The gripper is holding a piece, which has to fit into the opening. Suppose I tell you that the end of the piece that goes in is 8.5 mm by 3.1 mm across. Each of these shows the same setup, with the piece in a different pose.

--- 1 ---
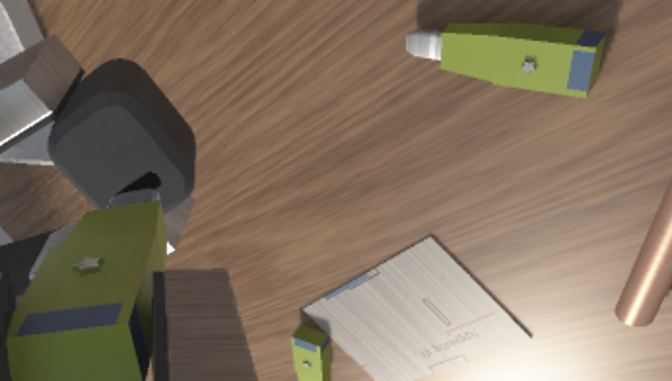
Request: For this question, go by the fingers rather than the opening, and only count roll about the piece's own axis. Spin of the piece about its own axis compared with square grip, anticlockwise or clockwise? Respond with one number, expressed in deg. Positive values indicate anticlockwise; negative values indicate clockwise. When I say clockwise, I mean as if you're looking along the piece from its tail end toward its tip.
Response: 12
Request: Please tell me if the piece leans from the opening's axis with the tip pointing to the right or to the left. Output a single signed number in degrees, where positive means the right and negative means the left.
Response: 6
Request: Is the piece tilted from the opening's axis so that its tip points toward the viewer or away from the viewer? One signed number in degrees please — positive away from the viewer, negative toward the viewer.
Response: 9

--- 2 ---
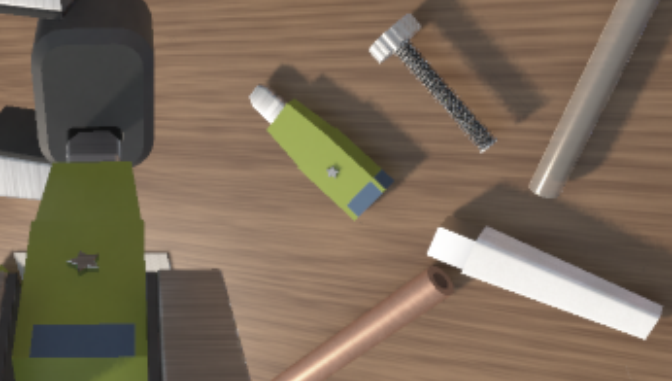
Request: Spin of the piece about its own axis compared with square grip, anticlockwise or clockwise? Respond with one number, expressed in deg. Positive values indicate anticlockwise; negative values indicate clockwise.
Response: 0
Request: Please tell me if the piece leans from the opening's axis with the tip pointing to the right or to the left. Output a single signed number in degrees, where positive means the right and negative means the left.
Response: 0
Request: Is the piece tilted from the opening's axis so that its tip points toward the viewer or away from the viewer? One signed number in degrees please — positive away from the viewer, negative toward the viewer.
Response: 0

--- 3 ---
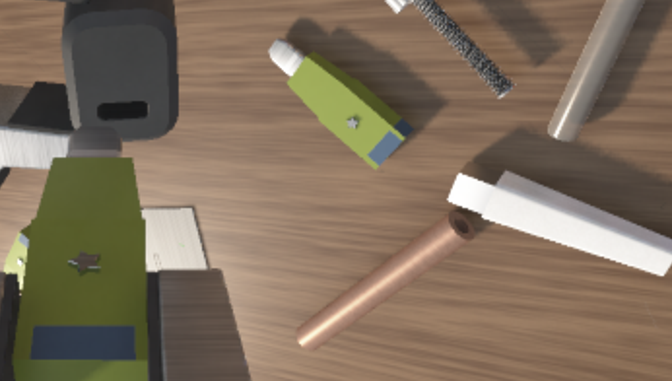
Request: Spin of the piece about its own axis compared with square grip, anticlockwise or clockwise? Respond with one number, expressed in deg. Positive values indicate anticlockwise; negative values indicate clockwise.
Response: -1
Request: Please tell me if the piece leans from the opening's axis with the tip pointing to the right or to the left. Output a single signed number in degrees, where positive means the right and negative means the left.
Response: 0
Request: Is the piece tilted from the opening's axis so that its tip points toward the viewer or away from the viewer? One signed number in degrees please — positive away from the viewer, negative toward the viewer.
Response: 2

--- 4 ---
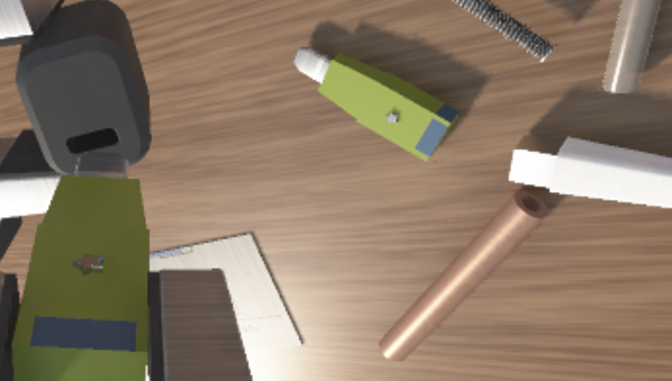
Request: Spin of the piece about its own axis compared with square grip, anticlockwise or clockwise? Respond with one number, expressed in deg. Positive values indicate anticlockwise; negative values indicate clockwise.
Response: -4
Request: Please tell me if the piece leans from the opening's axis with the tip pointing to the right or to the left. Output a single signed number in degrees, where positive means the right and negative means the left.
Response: 2
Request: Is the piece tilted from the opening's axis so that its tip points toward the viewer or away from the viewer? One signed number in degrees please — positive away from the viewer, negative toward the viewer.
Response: 5

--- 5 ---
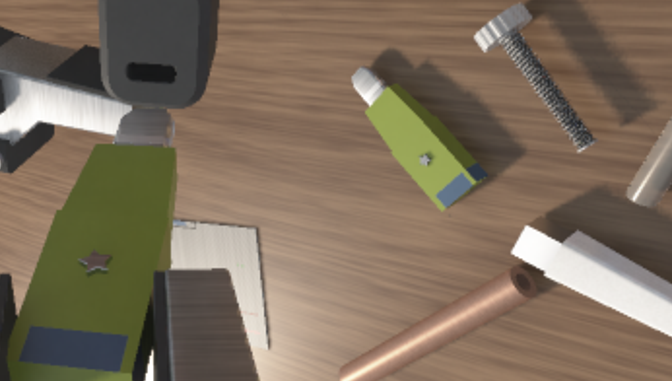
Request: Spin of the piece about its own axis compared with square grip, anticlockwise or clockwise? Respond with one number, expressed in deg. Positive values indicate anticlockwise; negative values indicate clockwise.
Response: 4
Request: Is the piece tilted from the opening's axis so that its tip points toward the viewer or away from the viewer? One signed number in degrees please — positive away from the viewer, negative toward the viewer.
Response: -6

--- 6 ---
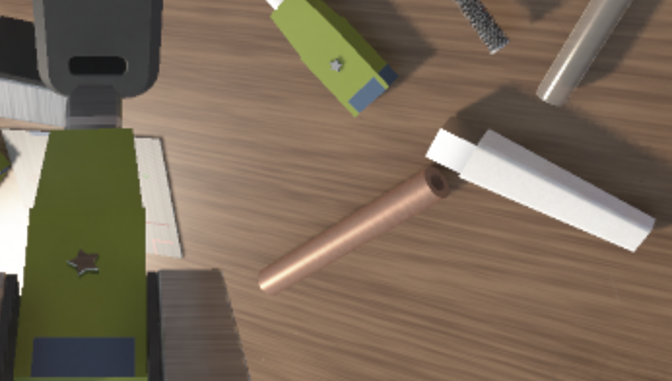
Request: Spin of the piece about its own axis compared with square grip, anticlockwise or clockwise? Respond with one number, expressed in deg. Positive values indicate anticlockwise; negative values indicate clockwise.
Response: 0
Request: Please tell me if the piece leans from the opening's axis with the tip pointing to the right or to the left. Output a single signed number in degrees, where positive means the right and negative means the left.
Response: 0
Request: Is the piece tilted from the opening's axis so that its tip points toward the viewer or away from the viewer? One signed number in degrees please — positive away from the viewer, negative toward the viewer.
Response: -2

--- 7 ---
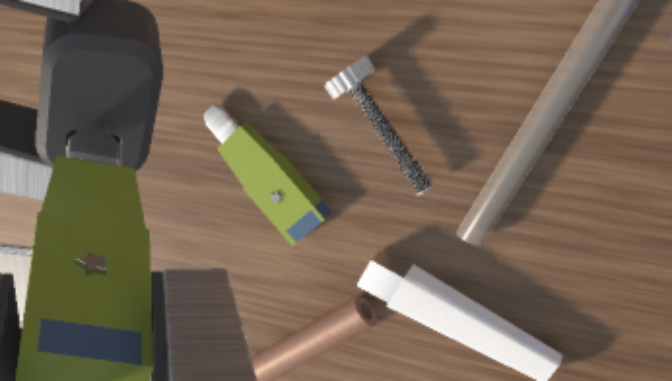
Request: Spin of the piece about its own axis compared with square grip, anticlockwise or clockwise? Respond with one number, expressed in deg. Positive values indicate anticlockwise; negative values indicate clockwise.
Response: -12
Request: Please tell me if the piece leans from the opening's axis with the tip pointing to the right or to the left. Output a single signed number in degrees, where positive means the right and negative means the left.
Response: 2
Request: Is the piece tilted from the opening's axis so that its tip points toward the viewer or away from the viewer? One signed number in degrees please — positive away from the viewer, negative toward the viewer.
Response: 0

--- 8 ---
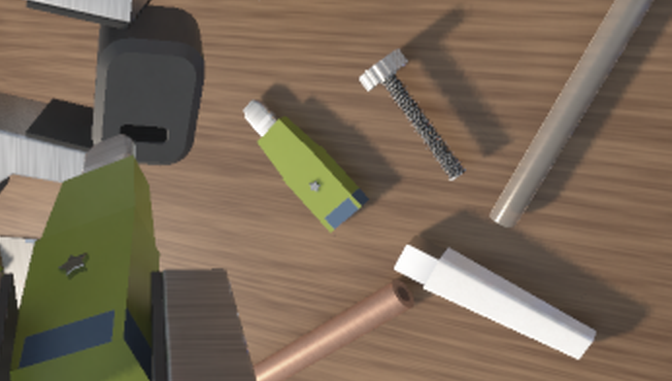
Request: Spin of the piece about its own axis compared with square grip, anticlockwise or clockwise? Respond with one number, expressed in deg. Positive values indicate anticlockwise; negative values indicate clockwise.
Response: 24
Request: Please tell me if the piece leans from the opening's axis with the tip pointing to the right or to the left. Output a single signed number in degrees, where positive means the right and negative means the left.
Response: 3
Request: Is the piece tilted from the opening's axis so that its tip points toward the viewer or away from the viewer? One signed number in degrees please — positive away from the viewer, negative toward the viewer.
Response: 2
